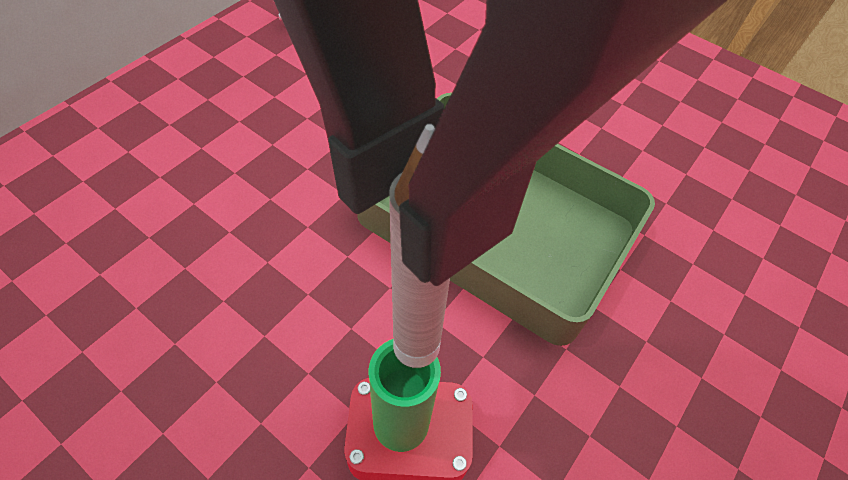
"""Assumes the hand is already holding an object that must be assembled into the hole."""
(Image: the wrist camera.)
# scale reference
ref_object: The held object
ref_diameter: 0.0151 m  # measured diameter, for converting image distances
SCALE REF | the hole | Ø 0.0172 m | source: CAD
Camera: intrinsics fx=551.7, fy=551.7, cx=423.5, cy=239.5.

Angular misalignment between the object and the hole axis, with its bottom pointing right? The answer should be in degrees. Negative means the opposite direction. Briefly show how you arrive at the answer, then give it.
Bottom at [416, 346]
50 mm back along its center line: [421, 267]
If it were straight, that would be at [424, 269]
The difference has a component of 3.7 px left
At about 3.98 px/mm, that's 3.7 / 3.98 = 0.9 mm
Its rear end leans asin(0.9 / 50) = 1° that way, so its bottom points right
So: +1

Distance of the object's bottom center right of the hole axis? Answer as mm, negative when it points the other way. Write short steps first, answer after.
Bottom at [416, 346], hole at [404, 370]
Gap along the axis ≈ 5.5 mm
Pushed straight in, it lands at [415, 353]
Its miss has a component of 9.6 px right
Scale that way ≈ 3.02 px/mm
Offset = 9.6 / 3.02 = 3.2 mm
So: +3.2

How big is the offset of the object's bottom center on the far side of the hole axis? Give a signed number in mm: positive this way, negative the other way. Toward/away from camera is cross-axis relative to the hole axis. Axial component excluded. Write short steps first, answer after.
Bottom at [416, 346], hole at [404, 370]
Gap along the axis ≈ 5.5 mm
Pushed straight in, it lands at [415, 353]
Its miss has a component of 18.3 px away from the camera
Scale that way ≈ 2.89 px/mm
Offset = 18.3 / 2.89 = 6.3 mm
So: +6.3

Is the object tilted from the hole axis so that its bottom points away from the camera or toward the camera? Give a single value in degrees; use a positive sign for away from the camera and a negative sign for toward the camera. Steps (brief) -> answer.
If it were straight, the object would be seen about 22° from end-on
It's seen about 23° from end-on
Its rear end leans 23 - 22 = 1° away from the camera, so its bottom points toward the camera
So: -1
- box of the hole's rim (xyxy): [378, 345, 430, 396]
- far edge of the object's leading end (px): [418, 328]
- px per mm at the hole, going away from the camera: 2.9
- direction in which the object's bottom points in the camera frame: [-0.03, 0.56, 0.83]
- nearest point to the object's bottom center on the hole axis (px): [405, 364]
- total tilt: 1°
